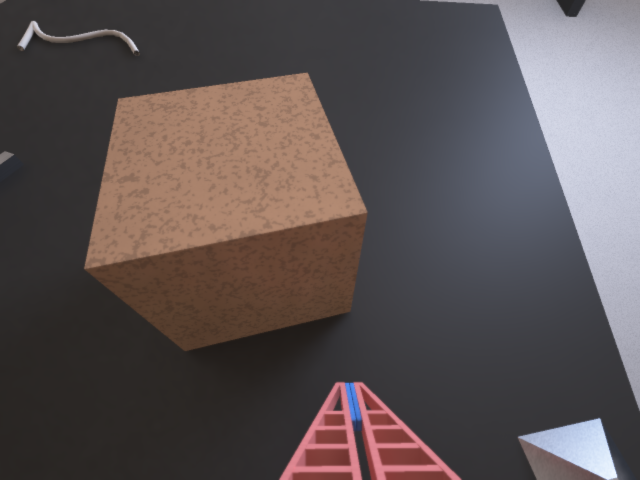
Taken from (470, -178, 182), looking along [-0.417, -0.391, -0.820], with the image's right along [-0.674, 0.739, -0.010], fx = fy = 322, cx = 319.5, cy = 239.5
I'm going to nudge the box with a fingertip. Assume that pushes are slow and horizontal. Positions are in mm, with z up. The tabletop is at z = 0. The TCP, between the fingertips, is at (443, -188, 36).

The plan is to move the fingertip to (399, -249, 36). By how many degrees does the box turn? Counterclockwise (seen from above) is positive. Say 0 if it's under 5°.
16
